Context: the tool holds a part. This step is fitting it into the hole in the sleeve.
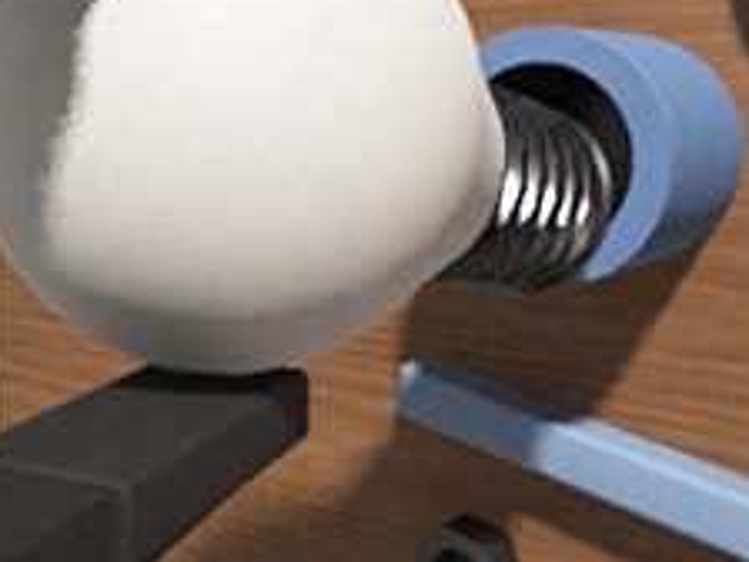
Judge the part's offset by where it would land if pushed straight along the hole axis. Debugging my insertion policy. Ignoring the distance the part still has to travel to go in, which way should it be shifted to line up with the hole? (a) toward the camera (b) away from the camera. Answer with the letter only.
b
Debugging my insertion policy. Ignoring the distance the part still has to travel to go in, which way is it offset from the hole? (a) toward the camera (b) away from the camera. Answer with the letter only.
a
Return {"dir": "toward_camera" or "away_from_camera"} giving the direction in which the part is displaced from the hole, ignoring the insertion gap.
{"dir": "toward_camera"}
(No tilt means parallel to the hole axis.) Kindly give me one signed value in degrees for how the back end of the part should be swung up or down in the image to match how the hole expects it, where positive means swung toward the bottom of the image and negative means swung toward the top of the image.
+14°
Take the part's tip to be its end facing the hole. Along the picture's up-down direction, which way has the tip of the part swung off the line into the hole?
Downward
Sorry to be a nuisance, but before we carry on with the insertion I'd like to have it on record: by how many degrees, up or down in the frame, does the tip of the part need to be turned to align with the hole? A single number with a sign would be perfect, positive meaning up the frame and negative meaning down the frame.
+14°
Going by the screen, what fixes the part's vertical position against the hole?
Bring it higher
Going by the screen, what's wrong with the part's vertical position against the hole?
It's low
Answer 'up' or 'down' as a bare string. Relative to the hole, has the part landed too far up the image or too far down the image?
down
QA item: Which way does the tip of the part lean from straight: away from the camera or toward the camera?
The tip leans 5° toward the camera.
